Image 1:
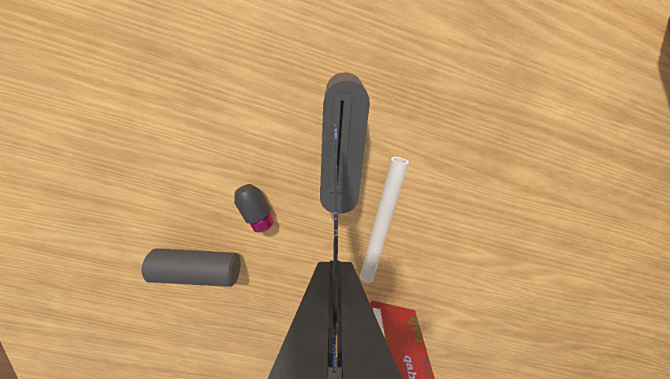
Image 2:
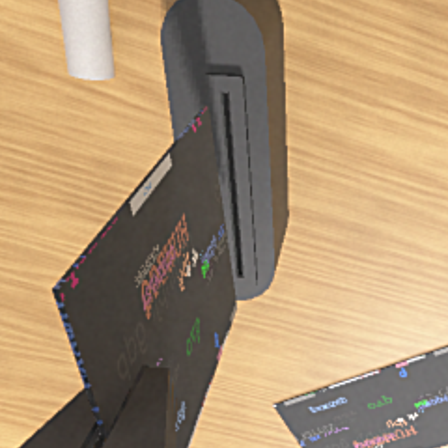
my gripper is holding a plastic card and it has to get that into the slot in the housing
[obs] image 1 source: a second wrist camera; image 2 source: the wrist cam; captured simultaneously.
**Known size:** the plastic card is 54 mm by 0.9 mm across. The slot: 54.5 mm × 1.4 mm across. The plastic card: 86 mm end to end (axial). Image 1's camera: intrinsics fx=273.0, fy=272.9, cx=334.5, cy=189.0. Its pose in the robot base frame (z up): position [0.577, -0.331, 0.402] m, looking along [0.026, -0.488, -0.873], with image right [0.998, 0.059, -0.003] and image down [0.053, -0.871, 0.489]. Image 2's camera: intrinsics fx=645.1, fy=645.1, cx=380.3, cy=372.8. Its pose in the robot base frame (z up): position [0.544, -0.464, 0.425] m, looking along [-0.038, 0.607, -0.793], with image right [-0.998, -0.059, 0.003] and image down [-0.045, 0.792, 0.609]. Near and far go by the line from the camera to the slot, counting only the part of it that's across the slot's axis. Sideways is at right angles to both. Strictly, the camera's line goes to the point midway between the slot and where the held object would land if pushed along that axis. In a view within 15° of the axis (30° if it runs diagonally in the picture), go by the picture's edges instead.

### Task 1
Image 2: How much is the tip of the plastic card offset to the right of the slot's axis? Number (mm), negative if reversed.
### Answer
+0.2
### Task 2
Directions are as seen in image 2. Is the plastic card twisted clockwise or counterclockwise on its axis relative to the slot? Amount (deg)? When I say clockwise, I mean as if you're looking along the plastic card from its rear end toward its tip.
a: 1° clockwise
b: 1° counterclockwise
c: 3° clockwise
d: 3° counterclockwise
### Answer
d
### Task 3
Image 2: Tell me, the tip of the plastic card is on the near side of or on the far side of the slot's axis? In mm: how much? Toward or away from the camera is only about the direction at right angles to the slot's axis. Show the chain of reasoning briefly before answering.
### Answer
Image 2: tip at (222, 216), slot at (233, 192)
Image 1: tip at (334, 171), slot at (339, 147)
Let g be the gap along the axis, d the offset away from image 2's camera, and s the offset to the right in image 2
s ≈ 0.2 mm
In image 2 it looks 6.4 mm out along the axis: 0.42 g + 0.91 d = 6.4
In image 1 it looks 12.5 mm out along the axis: 0.35 g - 0.79 d - 0.5 s = 12.5
Solving: g = 25.4 mm, d = -4.7 mm
=> 4.7 mm to the near side
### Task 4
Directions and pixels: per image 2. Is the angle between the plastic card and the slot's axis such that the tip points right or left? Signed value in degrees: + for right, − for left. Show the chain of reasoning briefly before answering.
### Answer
Tip at (222, 216)
50 mm back along its center line: (171, 321)
If it were straight, that would be at (173, 324)
The difference has a component of 2.7 px left
At about 5.47 px/mm, that's 2.7 / 5.47 = 0.5 mm
Its rear end leans asin(0.5 / 50) = 1° that way, so its tip points right
=> +1
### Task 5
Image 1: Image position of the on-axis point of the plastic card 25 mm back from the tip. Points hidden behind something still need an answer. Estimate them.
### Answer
(334, 195)
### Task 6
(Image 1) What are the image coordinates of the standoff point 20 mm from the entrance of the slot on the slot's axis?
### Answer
(339, 160)
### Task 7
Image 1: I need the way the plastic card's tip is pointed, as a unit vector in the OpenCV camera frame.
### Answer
[0.00, -0.50, 0.87]
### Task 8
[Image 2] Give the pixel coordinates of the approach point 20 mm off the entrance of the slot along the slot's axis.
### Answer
(219, 222)
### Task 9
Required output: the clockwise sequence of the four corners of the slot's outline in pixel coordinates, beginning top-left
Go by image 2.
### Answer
(222, 97), (227, 97), (241, 273), (237, 273)
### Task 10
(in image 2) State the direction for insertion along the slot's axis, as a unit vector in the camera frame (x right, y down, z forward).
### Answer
[0.00, -0.61, 0.79]
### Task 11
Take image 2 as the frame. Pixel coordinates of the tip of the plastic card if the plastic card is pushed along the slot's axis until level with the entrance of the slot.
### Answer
(239, 179)
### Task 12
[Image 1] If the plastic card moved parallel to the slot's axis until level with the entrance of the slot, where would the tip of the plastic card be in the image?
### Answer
(335, 153)
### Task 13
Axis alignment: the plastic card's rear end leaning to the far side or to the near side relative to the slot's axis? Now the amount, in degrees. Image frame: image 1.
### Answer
1° to the far side
